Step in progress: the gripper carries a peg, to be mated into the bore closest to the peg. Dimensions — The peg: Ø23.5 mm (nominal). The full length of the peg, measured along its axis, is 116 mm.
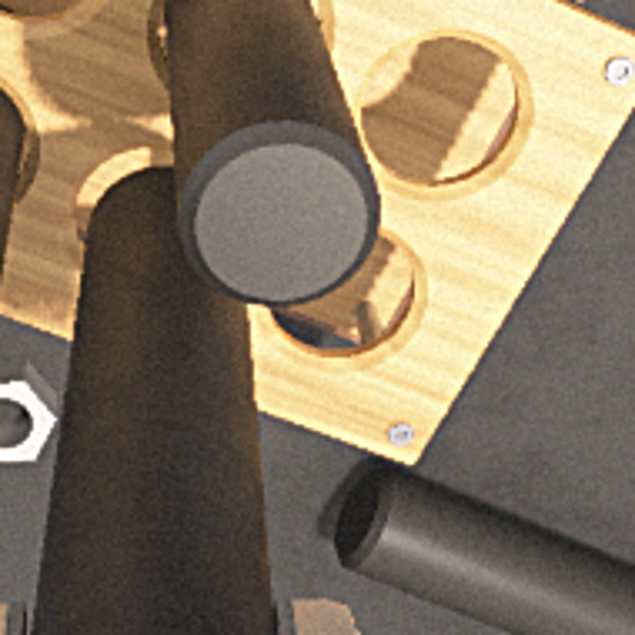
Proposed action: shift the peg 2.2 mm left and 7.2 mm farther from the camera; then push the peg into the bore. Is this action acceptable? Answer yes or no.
Yes. It's already straight, so go ahead.

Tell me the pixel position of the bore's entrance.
(150, 224)

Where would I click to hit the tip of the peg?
(164, 232)

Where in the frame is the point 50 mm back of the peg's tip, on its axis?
(160, 398)

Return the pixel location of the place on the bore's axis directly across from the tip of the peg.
(152, 275)

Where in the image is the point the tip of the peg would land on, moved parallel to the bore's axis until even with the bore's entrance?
(162, 184)

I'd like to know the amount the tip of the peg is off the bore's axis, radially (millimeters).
7.5 mm
